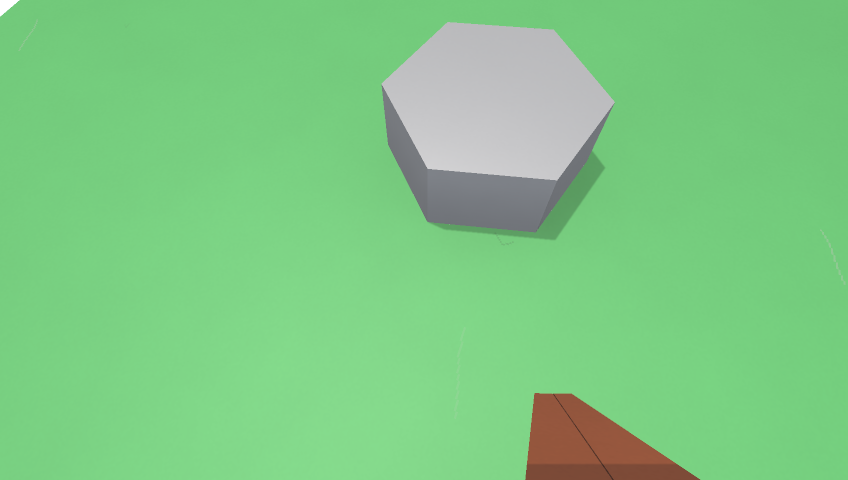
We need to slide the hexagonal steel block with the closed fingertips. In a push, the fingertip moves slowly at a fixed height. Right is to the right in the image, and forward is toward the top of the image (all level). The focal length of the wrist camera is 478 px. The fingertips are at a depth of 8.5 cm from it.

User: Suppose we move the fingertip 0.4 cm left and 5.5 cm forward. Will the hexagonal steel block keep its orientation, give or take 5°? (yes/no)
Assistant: yes

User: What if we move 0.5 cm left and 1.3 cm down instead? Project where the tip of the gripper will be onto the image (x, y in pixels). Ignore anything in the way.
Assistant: [511, 428]
